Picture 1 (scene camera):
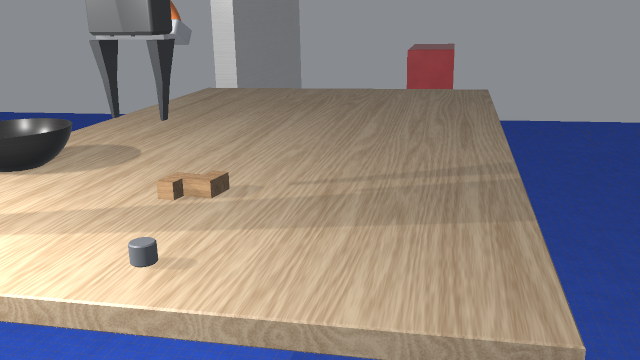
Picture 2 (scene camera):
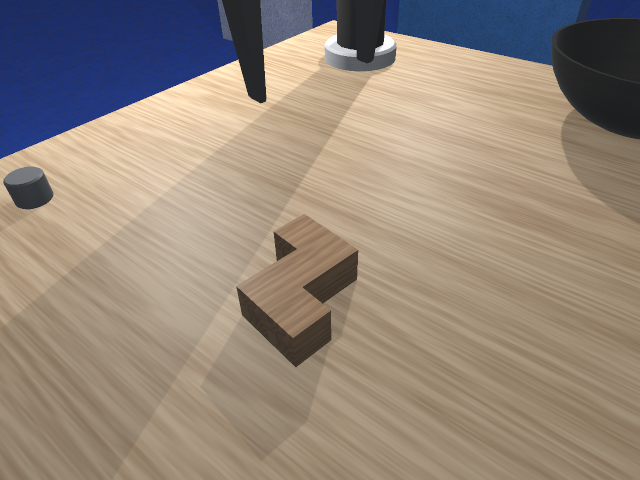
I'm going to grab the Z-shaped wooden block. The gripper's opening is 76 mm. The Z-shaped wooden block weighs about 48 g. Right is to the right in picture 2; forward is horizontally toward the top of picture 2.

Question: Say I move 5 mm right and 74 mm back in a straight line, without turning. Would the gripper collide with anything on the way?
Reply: No.
